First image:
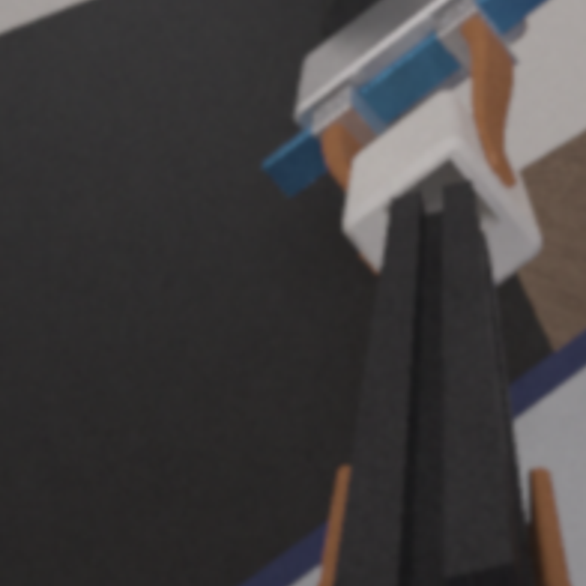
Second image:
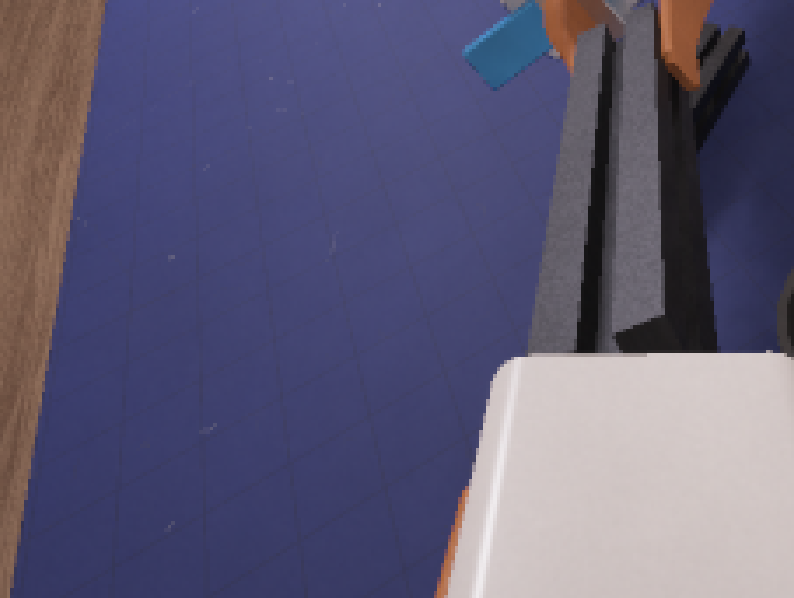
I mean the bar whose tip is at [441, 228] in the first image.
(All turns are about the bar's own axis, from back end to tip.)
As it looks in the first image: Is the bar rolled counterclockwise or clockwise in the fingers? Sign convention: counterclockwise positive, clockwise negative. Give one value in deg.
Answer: 13

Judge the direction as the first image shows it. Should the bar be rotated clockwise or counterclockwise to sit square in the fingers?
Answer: Clockwise

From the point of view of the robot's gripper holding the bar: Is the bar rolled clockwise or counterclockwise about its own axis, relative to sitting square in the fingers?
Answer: Counterclockwise

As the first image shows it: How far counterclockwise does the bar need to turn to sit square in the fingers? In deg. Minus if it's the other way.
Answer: -13
